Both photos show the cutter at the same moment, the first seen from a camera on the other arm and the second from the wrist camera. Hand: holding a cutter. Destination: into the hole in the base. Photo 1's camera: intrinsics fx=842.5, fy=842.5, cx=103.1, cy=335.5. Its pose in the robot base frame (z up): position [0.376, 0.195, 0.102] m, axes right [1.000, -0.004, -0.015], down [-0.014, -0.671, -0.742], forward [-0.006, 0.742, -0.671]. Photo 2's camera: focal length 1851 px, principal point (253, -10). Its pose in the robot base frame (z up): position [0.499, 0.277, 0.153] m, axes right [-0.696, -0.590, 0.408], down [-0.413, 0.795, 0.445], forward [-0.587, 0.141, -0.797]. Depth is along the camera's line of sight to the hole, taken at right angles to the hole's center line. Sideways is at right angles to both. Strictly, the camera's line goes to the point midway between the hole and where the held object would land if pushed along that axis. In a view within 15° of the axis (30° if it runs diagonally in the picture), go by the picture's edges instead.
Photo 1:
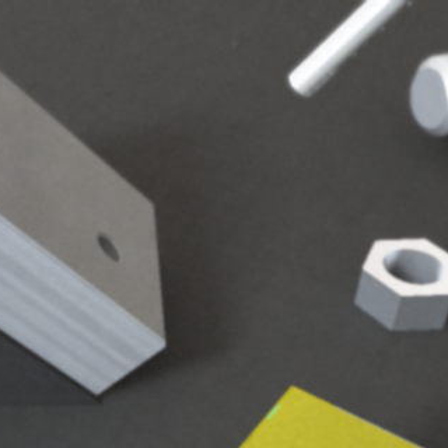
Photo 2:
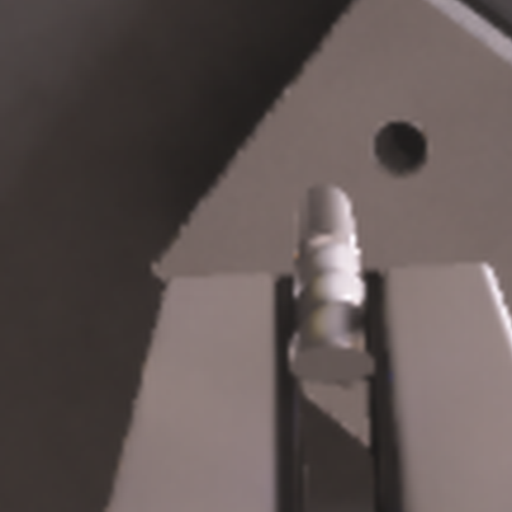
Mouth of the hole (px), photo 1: (110, 247)
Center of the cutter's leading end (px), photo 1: (298, 87)
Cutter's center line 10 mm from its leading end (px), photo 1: (352, 36)
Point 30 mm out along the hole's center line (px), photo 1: (256, 127)
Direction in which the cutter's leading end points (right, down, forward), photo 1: [-0.60, 0.51, 0.62]
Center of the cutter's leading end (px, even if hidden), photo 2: (323, 209)
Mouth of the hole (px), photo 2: (399, 147)
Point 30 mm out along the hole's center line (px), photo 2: (350, 183)
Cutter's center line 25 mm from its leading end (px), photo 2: (326, 257)
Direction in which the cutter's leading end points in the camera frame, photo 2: [0.03, -0.01, 1.00]
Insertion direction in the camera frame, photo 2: [0.21, -0.02, 0.98]
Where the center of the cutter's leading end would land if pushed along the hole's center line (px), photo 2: (390, 158)
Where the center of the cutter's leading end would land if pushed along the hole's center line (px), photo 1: (110, 242)

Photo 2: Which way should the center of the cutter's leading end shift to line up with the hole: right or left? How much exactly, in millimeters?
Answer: 0.9 mm right

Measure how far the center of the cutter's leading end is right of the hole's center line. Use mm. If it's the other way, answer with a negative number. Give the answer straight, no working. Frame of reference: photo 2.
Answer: -0.9

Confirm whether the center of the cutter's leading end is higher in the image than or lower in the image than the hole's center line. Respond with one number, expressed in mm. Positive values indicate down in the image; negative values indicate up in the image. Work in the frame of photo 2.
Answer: +1.1

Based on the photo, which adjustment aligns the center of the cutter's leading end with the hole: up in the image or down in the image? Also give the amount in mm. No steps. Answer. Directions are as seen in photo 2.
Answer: 1.1 mm up

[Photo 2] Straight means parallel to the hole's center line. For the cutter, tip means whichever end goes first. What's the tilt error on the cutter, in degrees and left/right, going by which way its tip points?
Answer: 10° left

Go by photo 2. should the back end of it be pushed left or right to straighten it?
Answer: left
